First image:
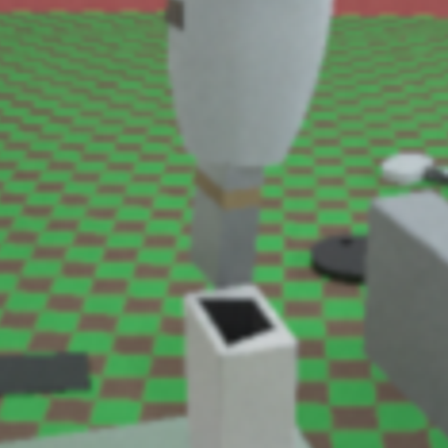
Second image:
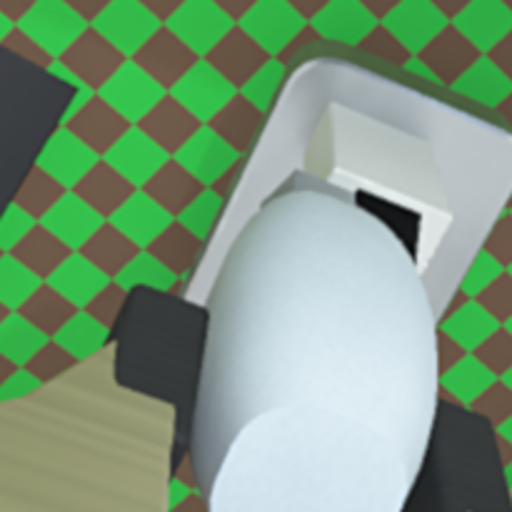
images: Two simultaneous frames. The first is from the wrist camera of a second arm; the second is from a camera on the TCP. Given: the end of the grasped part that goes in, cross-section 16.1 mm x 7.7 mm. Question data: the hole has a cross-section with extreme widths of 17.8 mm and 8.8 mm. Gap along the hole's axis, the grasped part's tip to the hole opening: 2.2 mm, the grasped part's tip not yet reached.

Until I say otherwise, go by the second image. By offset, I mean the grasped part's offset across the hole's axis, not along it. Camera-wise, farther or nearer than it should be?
Nearer

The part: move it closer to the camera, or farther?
Farther

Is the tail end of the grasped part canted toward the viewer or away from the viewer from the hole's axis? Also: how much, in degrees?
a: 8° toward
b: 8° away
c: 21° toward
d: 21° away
a

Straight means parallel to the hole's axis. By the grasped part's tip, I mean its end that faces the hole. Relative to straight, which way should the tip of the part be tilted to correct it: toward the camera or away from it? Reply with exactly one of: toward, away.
toward

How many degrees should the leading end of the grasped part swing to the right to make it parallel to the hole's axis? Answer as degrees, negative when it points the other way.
0

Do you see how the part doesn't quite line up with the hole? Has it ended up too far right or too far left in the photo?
It's ended up too far left.

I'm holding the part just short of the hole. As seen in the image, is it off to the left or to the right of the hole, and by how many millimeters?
To the left, 9.9 mm
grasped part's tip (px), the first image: (222, 274)
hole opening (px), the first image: (238, 317)
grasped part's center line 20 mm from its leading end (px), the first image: (232, 162)
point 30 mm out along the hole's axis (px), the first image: (237, 143)
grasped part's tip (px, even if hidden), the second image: (315, 200)
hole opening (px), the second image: (378, 224)
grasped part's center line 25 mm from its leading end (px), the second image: (314, 259)
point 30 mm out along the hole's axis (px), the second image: (392, 328)
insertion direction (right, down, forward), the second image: [-0.07, -0.33, 0.94]
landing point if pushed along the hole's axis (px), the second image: (315, 194)
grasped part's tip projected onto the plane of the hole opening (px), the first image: (222, 286)

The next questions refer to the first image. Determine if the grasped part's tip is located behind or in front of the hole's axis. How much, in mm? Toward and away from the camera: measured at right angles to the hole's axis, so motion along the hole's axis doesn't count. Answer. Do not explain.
behind, 11.6 mm
